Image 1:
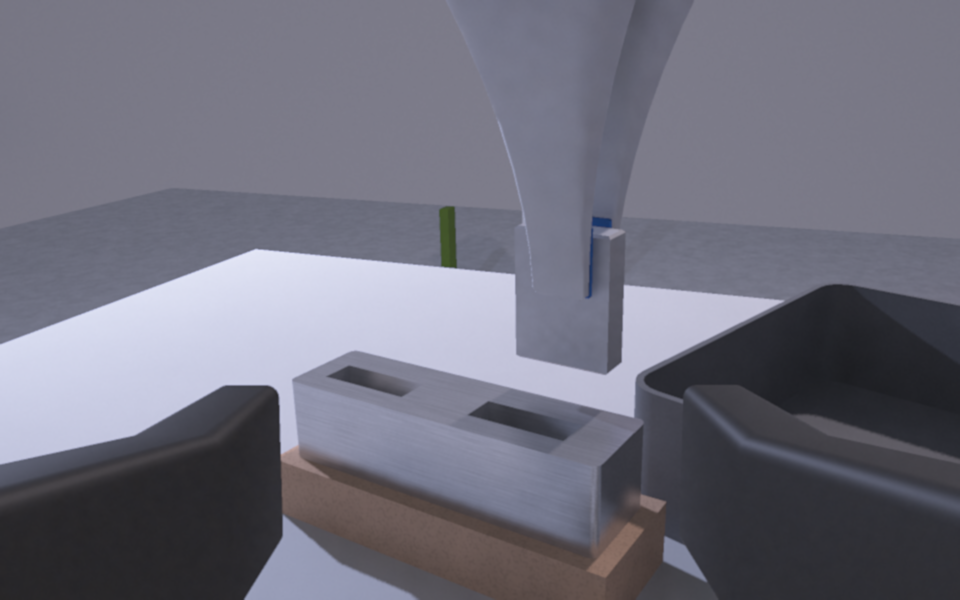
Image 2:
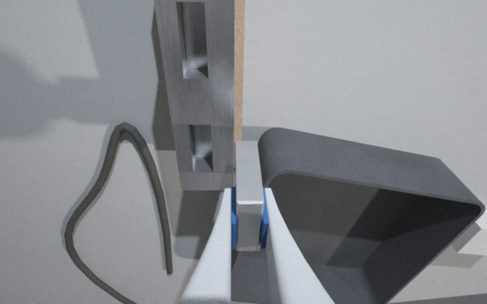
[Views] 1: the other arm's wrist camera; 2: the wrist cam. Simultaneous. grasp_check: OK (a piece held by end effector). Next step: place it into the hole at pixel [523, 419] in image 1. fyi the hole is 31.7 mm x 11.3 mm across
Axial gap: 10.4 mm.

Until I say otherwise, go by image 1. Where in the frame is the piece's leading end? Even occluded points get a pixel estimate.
(568, 360)

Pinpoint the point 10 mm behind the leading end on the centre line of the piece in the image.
(568, 330)

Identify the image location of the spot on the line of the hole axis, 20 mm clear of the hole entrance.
(523, 355)

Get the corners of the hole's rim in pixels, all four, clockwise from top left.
(467, 415), (488, 400), (582, 425), (563, 441)

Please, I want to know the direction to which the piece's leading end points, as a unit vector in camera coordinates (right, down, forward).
[0.02, 0.95, 0.30]

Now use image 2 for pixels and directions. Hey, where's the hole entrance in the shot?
(201, 149)

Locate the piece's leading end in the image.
(245, 164)

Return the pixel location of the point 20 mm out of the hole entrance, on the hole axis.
(198, 173)

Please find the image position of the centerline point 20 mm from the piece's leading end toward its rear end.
(247, 191)

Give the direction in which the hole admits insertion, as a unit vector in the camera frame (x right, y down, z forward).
[-0.03, -0.59, 0.81]

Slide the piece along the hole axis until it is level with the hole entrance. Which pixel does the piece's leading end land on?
(244, 152)

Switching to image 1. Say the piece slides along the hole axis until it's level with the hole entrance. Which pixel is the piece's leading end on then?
(567, 392)

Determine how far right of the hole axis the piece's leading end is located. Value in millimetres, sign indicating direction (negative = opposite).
13.0

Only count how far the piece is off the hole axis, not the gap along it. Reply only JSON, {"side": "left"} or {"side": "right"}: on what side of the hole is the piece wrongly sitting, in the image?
{"side": "right"}

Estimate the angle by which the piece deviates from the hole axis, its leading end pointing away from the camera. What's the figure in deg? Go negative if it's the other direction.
0

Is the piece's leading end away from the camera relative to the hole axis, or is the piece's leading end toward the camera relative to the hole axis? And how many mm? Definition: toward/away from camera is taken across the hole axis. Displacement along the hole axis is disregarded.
Away, 19.7 mm

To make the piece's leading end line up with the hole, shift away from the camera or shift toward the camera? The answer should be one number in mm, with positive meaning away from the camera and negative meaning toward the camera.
-19.7

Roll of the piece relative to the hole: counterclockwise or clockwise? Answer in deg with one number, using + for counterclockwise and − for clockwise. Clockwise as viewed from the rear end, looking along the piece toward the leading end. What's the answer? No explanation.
0
